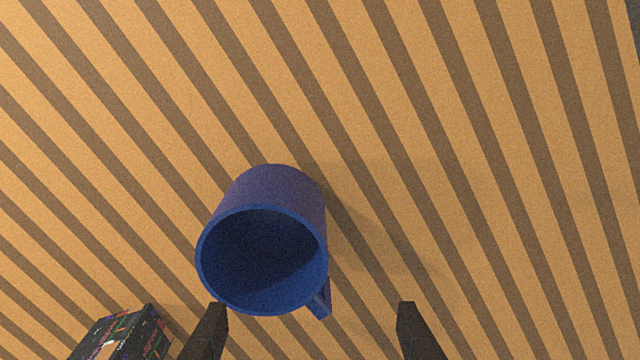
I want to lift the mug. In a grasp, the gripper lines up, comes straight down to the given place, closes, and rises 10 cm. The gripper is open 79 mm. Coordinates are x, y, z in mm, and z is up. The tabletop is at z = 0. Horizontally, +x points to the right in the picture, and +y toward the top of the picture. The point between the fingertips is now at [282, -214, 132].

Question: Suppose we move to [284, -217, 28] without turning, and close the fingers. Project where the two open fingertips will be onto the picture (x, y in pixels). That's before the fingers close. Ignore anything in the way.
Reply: [262, 219] and [366, 219]

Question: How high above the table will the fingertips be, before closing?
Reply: 28 mm

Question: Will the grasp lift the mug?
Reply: Yes

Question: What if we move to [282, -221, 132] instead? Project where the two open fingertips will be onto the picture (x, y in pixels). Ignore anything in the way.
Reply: [229, 328] and [395, 327]

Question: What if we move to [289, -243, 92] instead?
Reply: [259, 305] and [388, 305]

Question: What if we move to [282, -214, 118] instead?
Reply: [234, 296] and [390, 295]

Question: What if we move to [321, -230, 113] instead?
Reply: [312, 313] and [458, 312]

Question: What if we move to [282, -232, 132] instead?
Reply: [231, 346] and [393, 345]

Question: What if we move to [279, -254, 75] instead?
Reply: [248, 301] and [367, 301]

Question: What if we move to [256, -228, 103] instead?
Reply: [195, 298] and [336, 297]

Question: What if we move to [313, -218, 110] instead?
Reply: [295, 292] and [442, 292]
